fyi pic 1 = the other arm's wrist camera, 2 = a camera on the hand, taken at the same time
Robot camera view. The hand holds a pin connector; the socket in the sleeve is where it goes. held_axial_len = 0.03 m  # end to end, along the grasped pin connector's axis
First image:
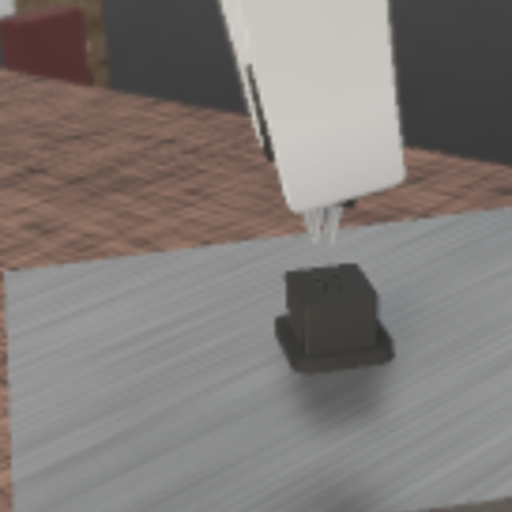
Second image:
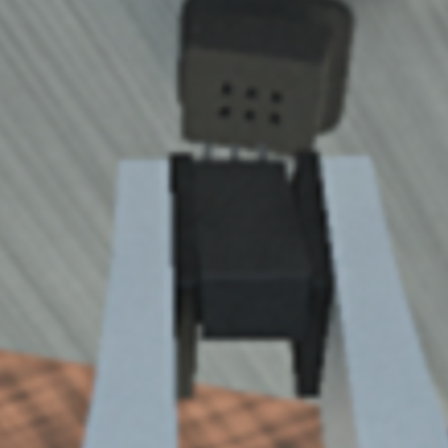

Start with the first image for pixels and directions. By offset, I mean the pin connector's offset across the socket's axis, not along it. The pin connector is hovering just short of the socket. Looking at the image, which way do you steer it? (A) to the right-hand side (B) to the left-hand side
A
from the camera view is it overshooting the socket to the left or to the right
to the left
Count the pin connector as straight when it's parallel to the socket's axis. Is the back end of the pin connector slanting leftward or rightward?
It slants rightward.
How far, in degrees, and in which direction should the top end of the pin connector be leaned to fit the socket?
13° to the left
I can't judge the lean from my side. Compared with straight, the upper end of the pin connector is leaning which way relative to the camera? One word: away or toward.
toward
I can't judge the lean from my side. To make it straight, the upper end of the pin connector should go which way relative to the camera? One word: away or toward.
away
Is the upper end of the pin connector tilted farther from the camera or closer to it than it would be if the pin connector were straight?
closer
